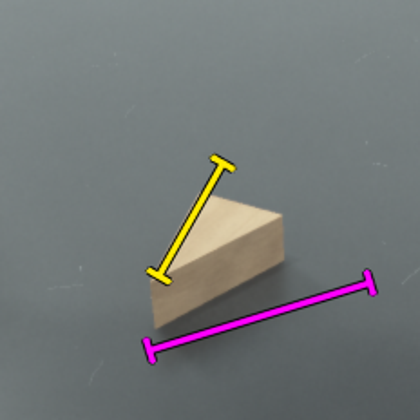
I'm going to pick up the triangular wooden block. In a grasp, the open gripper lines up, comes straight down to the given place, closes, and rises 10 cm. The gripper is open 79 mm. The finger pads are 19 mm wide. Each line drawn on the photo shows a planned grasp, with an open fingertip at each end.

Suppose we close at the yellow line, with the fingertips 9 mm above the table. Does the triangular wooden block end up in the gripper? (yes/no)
no
